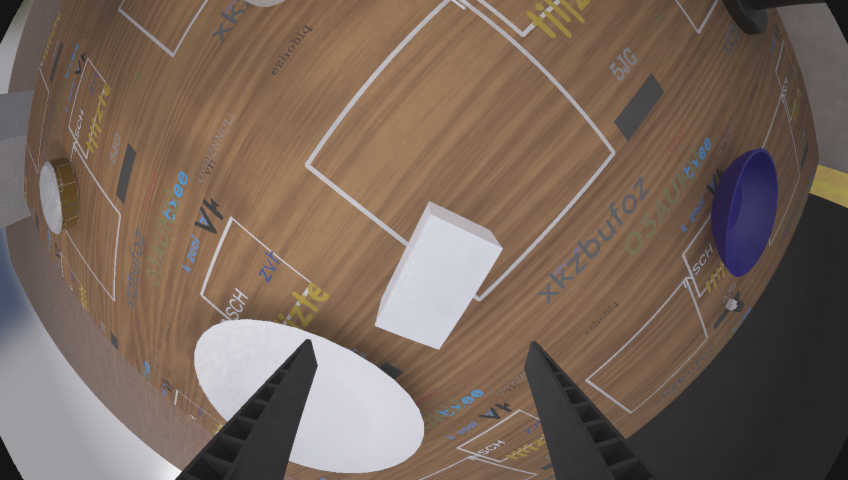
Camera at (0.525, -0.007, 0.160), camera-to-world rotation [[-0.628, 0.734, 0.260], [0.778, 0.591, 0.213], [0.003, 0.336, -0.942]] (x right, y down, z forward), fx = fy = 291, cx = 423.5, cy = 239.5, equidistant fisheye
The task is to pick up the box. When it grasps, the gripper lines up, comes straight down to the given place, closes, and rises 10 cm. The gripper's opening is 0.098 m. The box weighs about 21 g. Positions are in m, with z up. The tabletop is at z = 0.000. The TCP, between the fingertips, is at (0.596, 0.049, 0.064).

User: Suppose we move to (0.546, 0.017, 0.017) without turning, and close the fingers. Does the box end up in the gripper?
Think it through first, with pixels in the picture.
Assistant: Open fingertips: (338, 204) and (526, 206)
Their height above the table: 0.017 m
Way in: clear.
The fingers overlap it by 0.013 m from their tips.
They meet a corner or a slope.
That's too steep for friction to hold.
Answer: No
